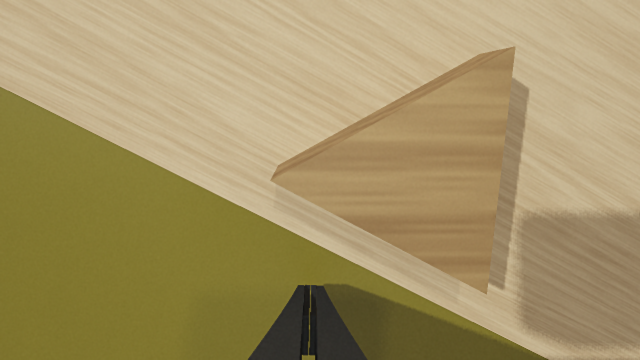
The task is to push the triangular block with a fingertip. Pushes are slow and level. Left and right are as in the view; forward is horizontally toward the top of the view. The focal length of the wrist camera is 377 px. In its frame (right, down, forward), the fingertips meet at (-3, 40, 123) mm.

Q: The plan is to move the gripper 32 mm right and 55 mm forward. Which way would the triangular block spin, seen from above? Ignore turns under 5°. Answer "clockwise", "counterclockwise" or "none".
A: clockwise
